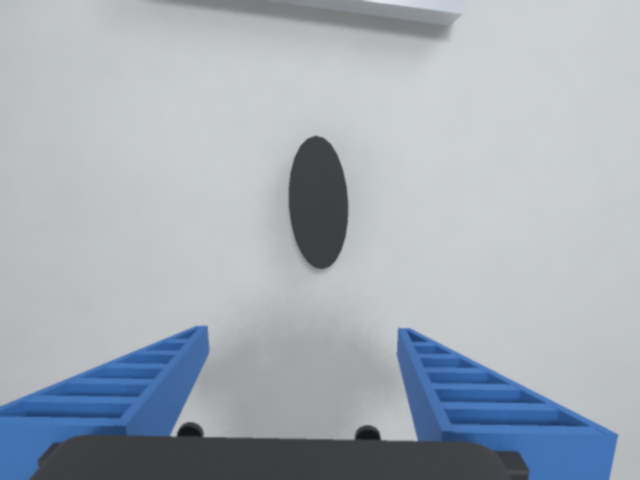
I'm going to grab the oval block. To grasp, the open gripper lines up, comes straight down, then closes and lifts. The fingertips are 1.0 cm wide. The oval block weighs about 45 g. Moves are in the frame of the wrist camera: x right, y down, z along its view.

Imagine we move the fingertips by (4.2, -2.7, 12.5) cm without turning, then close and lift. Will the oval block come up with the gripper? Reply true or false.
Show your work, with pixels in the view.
Open fingertips: (324, 251) and (426, 252)
Their height above the table: 0.7 cm
Way in: a finger hits the oval block at (324, 267).
Answer: false
